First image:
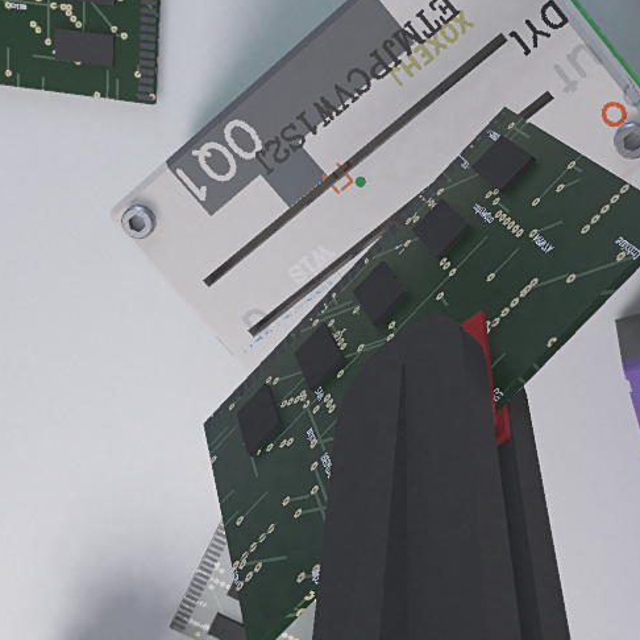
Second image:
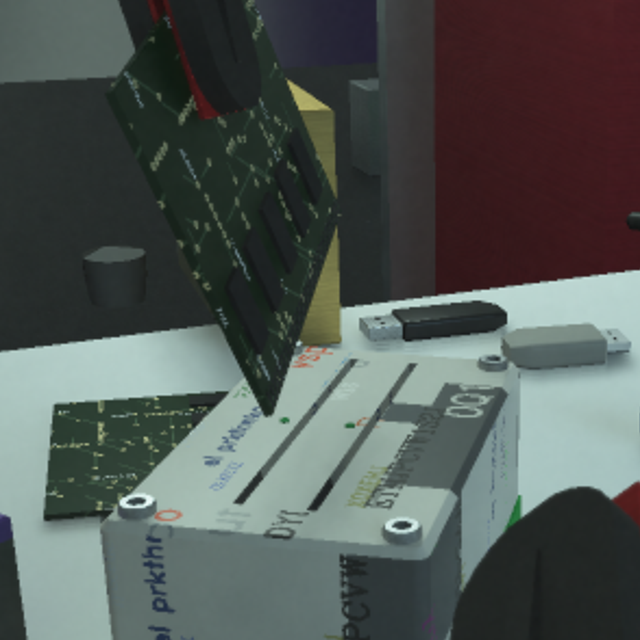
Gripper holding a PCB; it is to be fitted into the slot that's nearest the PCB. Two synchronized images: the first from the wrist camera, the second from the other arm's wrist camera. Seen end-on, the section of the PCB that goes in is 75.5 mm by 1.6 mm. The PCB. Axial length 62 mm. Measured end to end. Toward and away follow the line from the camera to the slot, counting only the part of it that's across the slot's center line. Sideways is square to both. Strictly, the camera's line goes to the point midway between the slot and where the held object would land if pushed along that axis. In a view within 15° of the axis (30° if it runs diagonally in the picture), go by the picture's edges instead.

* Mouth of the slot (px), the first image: [393, 220]
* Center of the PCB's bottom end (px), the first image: [354, 269]
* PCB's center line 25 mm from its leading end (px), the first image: [389, 324]
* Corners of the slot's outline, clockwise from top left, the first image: [252, 326], [542, 94], [548, 103], [258, 333]
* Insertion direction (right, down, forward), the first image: [0.12, -0.30, 0.95]
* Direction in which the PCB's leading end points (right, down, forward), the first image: [-0.25, -0.33, 0.91]
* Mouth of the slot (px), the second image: [303, 422]
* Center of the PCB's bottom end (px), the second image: [307, 304]
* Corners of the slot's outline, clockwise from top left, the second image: [348, 360], [357, 361], [245, 501], [234, 500]
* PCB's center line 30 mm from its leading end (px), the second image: [246, 169]
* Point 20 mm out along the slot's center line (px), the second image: [298, 328]
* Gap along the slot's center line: 23 mm
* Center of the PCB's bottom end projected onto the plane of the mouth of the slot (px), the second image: [312, 414]
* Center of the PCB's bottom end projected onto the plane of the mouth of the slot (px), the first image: [374, 231]
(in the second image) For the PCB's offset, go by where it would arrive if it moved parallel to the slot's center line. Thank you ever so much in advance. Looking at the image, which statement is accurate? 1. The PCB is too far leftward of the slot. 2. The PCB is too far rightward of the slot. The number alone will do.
2
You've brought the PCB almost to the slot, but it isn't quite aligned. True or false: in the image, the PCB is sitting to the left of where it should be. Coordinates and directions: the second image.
False
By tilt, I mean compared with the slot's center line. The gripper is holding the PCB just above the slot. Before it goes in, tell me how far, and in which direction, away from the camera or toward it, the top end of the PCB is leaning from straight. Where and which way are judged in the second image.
9.7 degrees, toward the camera
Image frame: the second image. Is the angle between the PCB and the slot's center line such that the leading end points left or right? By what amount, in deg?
Right, 19.4 degrees
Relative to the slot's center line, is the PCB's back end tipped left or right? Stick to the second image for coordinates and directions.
Left
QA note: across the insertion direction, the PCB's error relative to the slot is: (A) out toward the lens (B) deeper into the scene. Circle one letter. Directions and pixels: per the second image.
B
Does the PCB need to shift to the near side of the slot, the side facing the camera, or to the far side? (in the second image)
near
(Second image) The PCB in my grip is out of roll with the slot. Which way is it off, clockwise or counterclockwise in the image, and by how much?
Counterclockwise, by 4.3°.
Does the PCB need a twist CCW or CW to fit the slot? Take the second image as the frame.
It needs a 4.3° twist CW.
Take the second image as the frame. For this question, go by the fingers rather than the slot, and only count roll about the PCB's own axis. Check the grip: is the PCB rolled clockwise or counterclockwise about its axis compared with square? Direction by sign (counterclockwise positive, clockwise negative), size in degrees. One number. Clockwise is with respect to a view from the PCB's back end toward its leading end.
0.0
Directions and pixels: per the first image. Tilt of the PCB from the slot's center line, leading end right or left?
Left
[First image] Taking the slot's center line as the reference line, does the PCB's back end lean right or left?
Right
